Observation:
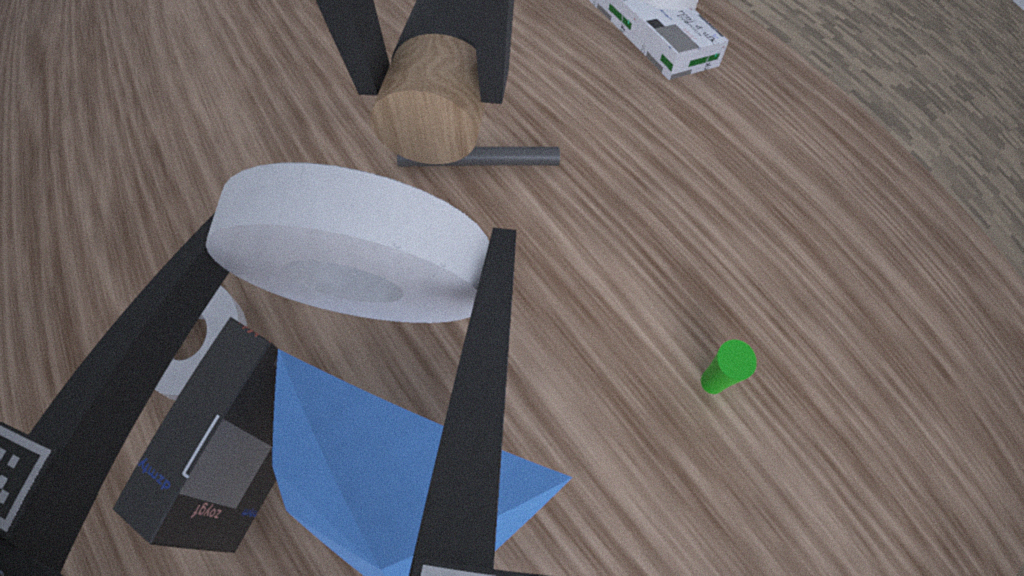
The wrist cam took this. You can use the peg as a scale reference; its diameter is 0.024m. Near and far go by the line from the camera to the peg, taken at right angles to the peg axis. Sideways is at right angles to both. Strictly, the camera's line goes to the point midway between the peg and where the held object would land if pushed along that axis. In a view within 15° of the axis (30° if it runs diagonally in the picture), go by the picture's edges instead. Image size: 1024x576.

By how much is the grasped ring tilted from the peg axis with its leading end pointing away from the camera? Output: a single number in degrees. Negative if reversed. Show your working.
If it were straight, the grasped ring would be seen about 63° from end-on
It's seen about 70° from end-on
Its tail end leans 70 - 63 = 7° away from the camera, so its leading end points toward the camera
Final answer: -7

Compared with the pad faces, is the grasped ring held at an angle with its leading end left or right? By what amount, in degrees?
0 deg

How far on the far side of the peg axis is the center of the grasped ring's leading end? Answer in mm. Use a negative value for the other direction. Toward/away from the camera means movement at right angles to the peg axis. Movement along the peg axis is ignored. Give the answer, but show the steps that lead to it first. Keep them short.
Leading end at (354, 231), peg at (422, 129)
Gap along the axis ≈ 25.2 mm
Pushed straight on, it lands at (385, 137)
Its miss has a component of 18.5 px away from the camera
Scale that way ≈ 2.79 px/mm
Offset = 18.5 / 2.79 = 6.6 mm
Final answer: 6.6
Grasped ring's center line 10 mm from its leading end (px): (343, 278)
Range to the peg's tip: 12.2 cm
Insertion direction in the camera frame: [0.13, -0.88, 0.45]
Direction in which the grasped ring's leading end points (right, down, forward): [0.12, -0.94, 0.32]
